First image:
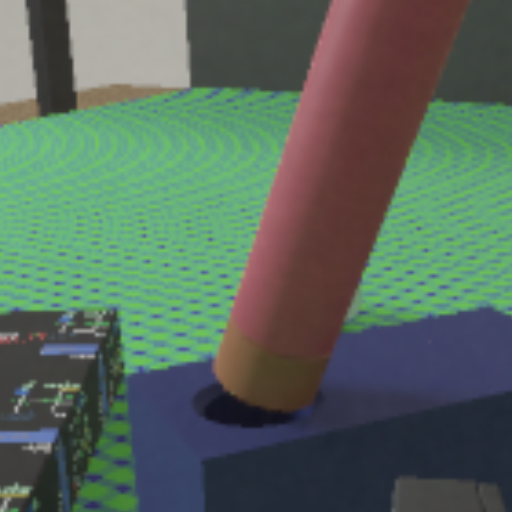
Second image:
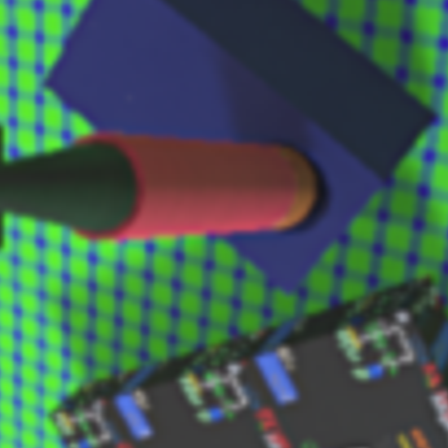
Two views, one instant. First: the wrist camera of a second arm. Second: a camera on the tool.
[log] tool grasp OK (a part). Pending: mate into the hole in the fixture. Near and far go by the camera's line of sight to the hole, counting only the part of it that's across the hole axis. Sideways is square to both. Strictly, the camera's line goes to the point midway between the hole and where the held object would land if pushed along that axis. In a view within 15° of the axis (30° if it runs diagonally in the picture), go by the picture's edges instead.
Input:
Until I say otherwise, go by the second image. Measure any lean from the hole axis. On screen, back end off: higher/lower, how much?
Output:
Higher, 16°
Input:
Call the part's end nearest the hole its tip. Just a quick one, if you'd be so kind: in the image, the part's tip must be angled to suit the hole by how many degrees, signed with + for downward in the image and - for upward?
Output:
-16°
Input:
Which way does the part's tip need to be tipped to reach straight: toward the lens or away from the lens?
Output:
Toward the lens, by 13°.
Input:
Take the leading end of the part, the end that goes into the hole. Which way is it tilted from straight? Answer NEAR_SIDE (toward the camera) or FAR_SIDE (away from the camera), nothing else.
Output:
FAR_SIDE
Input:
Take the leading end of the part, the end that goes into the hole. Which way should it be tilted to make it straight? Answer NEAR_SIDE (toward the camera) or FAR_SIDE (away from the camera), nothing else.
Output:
NEAR_SIDE
